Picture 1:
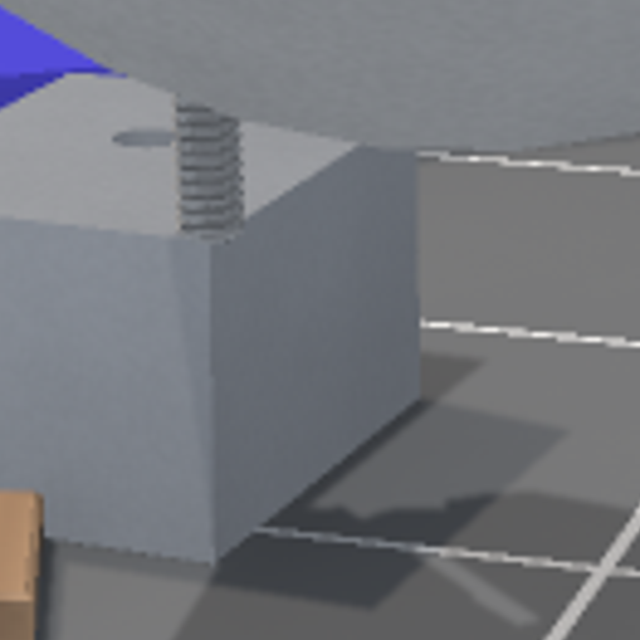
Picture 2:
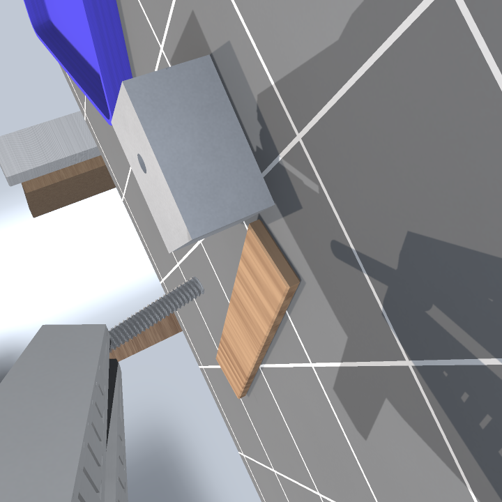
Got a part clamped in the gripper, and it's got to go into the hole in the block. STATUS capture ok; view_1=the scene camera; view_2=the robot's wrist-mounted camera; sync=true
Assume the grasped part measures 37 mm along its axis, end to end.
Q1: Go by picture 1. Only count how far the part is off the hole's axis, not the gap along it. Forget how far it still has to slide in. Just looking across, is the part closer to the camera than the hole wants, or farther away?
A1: closer
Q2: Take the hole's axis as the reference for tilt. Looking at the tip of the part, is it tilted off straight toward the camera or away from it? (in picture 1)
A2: Away
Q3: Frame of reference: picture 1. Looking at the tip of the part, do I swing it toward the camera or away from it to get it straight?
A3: Toward
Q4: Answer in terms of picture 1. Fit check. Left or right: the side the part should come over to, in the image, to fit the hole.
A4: Left
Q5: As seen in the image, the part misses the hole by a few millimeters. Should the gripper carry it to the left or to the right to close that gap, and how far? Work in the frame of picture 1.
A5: To the left, 5 mm
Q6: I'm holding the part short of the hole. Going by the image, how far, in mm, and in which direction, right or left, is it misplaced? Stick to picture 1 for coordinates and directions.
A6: 5 mm, right
